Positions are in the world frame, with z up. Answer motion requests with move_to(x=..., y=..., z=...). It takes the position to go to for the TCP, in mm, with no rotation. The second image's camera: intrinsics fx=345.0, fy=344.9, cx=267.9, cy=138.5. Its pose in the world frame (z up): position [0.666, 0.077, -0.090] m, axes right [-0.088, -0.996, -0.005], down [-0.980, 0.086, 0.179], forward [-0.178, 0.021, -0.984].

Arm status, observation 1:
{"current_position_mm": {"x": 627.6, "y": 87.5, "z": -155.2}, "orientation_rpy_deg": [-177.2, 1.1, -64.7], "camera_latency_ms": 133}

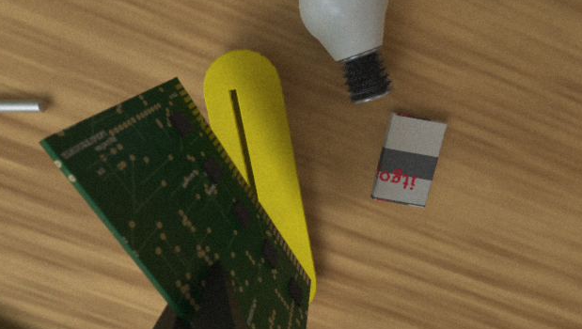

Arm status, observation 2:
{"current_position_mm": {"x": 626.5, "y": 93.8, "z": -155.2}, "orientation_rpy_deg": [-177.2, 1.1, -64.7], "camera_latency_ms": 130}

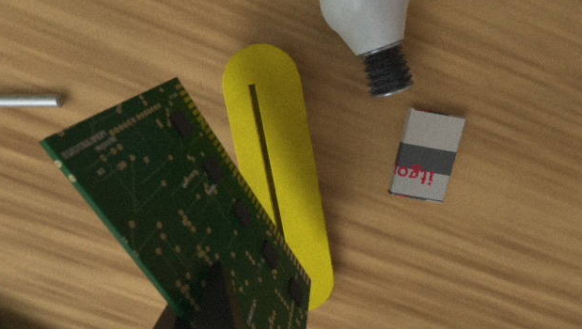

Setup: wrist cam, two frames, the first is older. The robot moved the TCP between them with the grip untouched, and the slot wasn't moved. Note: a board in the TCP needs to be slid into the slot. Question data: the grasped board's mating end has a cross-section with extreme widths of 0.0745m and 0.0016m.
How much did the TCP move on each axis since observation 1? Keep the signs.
{"x": -1.1, "y": 6.3, "z": 0.0}
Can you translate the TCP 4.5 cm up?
move_to(x=626.5, y=93.8, z=-110.2)
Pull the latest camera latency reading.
130 ms
